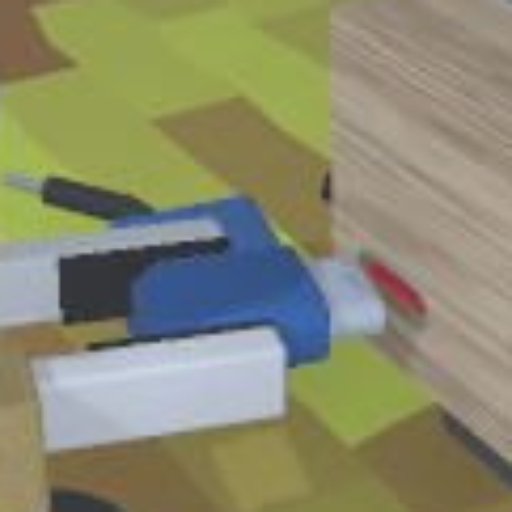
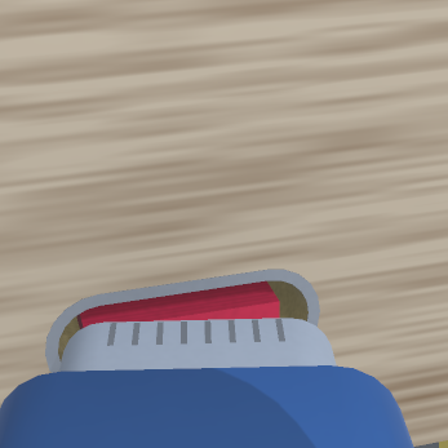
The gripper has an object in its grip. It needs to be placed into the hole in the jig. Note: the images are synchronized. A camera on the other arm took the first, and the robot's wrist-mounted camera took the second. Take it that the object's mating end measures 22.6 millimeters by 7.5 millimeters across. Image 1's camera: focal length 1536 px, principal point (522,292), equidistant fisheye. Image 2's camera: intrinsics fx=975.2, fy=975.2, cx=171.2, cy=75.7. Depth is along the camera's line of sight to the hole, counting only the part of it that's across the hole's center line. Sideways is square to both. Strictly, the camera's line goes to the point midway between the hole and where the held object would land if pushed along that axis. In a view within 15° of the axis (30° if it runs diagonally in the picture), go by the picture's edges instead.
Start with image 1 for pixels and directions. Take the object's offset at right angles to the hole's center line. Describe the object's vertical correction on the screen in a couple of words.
Move it down
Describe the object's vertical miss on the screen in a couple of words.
Too far up
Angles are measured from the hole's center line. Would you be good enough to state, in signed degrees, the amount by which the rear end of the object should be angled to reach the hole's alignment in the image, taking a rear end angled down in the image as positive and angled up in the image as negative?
+12°
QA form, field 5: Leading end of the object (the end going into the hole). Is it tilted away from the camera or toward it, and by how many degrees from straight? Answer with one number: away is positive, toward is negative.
-9°
